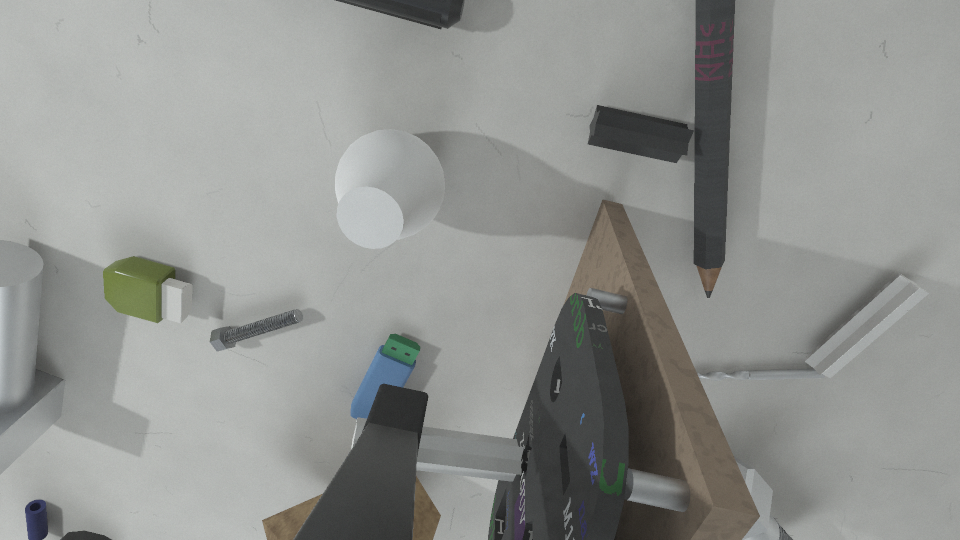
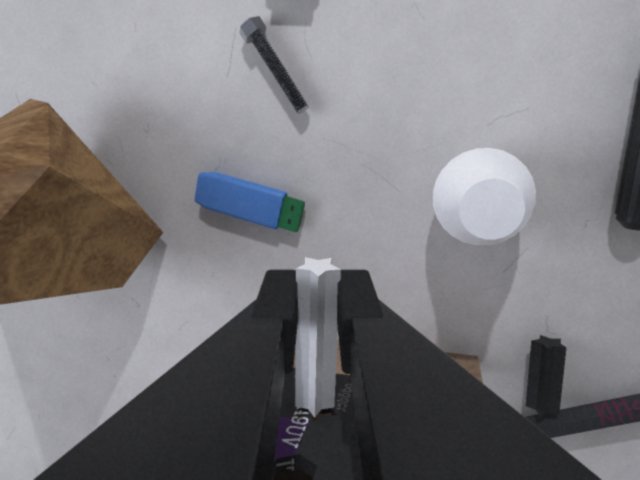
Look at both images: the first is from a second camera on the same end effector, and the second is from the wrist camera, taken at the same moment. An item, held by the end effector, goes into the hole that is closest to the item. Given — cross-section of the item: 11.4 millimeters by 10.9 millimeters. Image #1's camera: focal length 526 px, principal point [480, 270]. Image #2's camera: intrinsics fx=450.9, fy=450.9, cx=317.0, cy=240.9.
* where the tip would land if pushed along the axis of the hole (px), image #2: [314, 409]
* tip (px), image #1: [516, 460]
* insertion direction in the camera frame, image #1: [0.97, 0.23, 0.05]

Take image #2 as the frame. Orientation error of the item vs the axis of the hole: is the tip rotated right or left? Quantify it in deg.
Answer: left, 1°

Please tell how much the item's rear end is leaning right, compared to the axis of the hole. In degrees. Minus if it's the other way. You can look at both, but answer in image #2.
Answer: 1
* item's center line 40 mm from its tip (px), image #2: [317, 284]
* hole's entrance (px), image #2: [318, 408]
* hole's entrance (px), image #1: [525, 457]
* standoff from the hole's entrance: 2 mm

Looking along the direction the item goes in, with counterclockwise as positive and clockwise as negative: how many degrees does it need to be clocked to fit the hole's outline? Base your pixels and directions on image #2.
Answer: -14°

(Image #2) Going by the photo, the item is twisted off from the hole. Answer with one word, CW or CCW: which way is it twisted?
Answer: CCW
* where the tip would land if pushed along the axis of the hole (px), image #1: [524, 462]
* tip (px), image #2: [314, 402]

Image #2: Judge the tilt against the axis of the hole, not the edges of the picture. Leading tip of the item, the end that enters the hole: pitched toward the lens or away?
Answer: Away

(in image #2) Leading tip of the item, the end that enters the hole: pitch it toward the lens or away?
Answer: Toward the lens
